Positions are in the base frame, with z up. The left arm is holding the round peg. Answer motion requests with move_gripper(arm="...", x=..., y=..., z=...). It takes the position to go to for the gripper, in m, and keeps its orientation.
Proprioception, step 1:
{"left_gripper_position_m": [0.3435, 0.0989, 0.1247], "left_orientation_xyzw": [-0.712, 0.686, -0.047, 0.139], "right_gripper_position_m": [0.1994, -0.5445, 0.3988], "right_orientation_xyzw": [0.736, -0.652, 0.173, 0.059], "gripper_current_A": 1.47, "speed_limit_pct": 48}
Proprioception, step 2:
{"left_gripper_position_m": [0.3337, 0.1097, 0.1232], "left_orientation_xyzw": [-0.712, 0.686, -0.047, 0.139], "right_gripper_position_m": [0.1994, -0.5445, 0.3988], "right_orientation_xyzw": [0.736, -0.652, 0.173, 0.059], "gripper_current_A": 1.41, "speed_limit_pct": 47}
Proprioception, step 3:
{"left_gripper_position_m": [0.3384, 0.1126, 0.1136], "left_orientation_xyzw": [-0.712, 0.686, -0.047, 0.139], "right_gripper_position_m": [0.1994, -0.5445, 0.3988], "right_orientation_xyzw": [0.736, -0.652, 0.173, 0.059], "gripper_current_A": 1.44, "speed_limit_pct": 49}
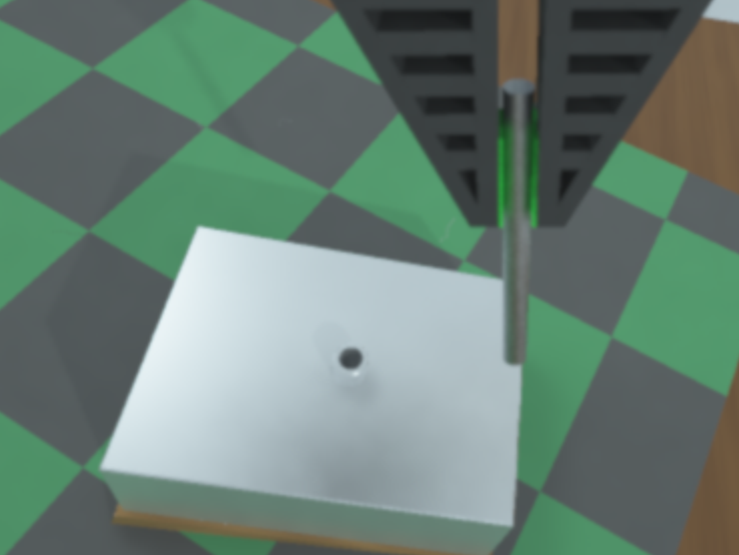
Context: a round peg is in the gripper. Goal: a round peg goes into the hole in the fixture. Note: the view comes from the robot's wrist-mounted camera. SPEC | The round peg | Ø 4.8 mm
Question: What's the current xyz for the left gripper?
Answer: [0.3384, 0.1126, 0.1136]

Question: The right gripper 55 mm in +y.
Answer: move_gripper(arm="right", x=0.1994, y=-0.4895, z=0.3988)

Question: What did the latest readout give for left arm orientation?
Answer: [-0.712, 0.686, -0.047, 0.139]

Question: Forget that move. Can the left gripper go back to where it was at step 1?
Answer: move_gripper(arm="left", x=0.3435, y=0.0989, z=0.1247)
